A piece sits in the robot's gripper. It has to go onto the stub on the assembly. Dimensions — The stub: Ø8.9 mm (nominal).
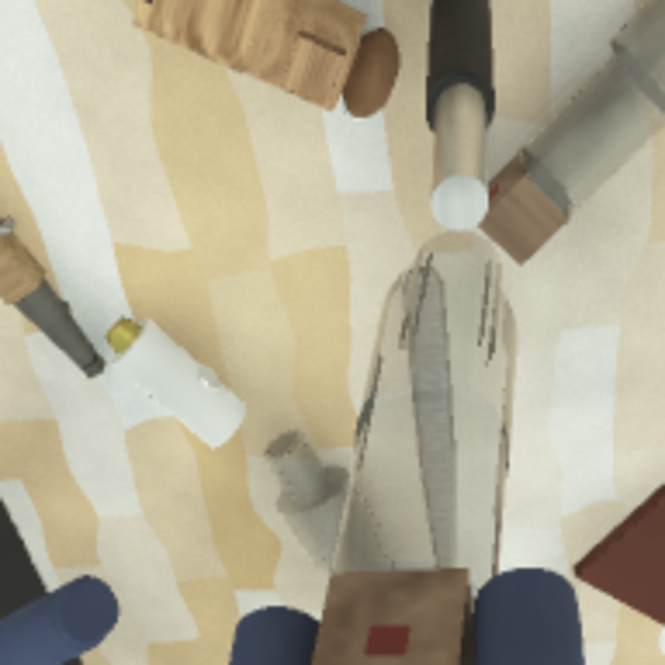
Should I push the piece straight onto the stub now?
No. Swing the piece's tail end 4 deg to the right, pivoting on its leading end. Then push it straight on.
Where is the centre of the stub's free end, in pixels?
[459, 203]
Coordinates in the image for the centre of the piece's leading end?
[457, 272]
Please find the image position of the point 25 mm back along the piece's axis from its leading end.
[443, 373]
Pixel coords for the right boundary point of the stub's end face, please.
[488, 202]
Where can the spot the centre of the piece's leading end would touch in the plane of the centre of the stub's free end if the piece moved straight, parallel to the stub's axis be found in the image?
[457, 203]
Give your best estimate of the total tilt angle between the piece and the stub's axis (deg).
4 deg
